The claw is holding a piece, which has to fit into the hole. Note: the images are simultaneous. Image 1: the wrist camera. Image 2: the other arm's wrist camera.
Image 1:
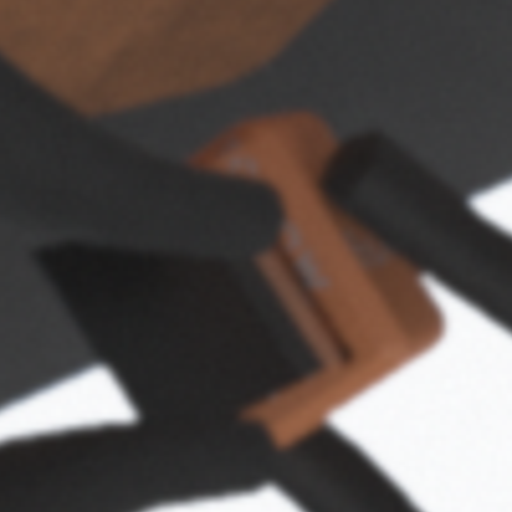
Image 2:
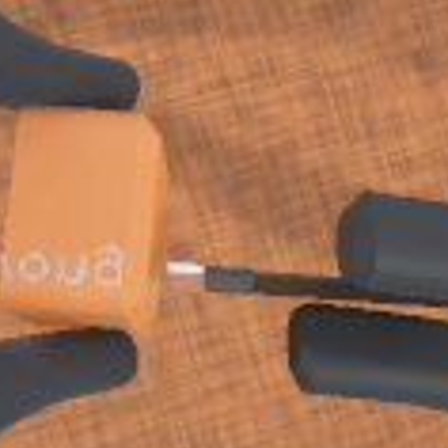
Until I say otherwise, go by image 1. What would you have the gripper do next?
It's lined up and straight, so guide it straight in.
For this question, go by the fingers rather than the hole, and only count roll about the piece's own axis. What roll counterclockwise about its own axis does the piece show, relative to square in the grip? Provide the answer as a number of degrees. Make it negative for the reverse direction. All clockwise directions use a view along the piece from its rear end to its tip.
32
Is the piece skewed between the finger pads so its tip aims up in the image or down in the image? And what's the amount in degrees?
12° up
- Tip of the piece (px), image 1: x=285, y=281
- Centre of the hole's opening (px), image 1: x=294, y=278
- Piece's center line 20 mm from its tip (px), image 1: x=197, y=315
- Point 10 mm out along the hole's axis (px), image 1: x=253, y=293
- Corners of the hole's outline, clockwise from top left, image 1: x=233, y=199, x=246, y=190, x=354, y=357, x=341, y=366
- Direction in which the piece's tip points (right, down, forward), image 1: [0.25, -0.18, 0.95]
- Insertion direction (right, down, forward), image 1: [0.25, -0.18, 0.95]
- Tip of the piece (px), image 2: x=171, y=277
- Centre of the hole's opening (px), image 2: x=153, y=275
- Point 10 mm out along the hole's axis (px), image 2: x=234, y=281
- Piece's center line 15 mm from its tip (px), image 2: x=291, y=286
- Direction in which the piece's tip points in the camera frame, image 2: [-0.99, -0.08, -0.08]
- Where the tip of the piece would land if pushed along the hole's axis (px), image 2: x=153, y=276
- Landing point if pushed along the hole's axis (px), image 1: x=294, y=278
